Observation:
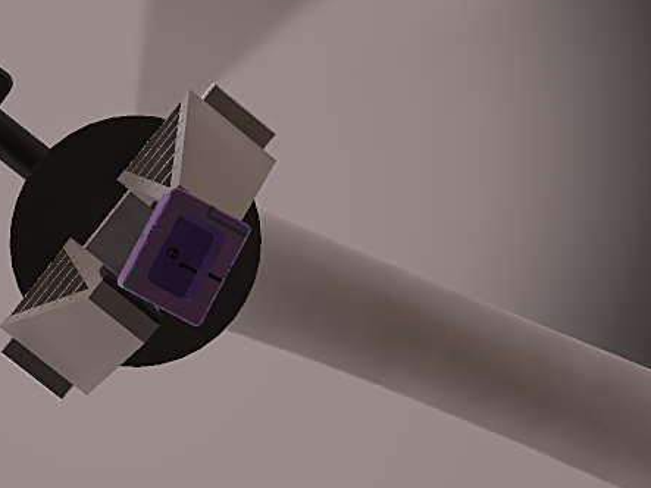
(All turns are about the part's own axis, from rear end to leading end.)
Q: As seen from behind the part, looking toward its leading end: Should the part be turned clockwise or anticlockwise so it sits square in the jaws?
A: anticlockwise
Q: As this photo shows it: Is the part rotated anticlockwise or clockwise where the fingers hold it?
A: anticlockwise
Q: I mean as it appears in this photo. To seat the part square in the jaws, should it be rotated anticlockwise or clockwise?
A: clockwise
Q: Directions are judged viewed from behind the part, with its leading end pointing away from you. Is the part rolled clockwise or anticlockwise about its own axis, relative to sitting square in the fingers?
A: clockwise
